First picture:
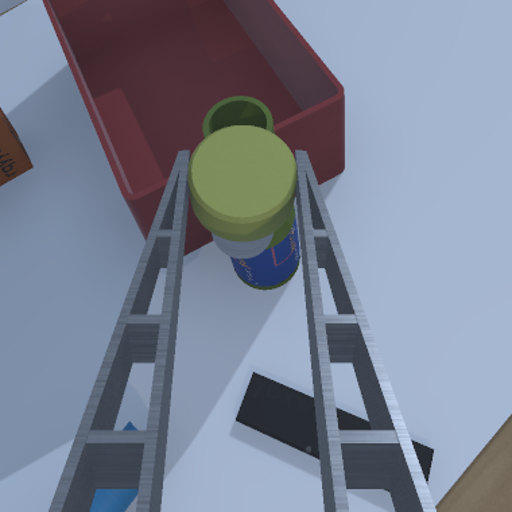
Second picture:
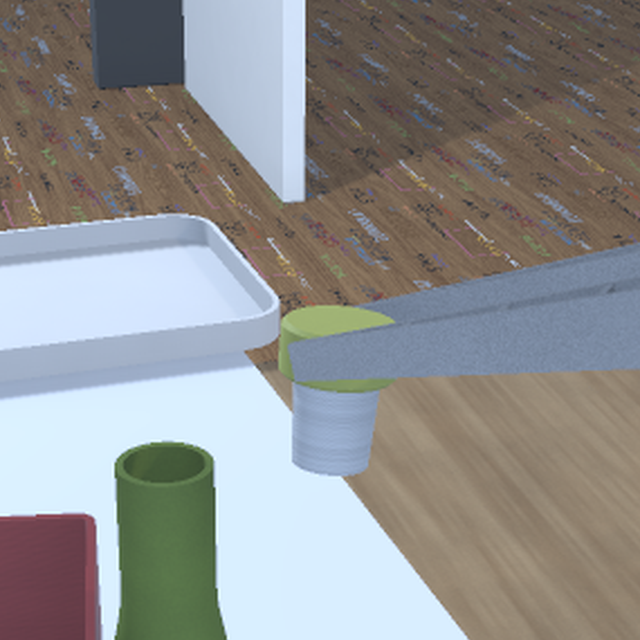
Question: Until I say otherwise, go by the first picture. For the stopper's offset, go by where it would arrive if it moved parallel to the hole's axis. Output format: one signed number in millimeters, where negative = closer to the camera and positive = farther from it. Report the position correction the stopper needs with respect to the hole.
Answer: 39

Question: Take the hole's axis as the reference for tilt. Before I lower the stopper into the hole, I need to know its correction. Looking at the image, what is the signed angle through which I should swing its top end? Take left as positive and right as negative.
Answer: 6°

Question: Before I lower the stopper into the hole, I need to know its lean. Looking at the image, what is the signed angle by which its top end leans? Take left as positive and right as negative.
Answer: -6°

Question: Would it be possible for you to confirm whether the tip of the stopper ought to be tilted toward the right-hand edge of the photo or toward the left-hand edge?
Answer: It ought to be tilted toward the right-hand edge.

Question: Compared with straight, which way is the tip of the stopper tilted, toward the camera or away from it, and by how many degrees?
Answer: Away from the camera, 3°

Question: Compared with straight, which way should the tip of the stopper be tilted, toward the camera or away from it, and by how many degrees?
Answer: Toward the camera, 3°

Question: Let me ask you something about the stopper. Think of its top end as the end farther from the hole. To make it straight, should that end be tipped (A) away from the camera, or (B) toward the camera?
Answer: A
